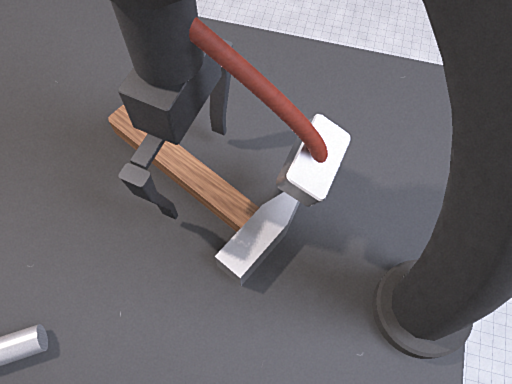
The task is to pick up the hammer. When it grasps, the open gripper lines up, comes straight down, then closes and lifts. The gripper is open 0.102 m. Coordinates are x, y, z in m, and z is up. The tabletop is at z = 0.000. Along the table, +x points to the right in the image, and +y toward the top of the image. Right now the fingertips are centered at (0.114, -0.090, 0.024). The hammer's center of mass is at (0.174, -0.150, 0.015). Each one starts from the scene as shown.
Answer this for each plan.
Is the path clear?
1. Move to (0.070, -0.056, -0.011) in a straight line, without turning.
No
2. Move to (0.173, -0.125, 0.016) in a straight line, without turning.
No
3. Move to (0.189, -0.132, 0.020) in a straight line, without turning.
No
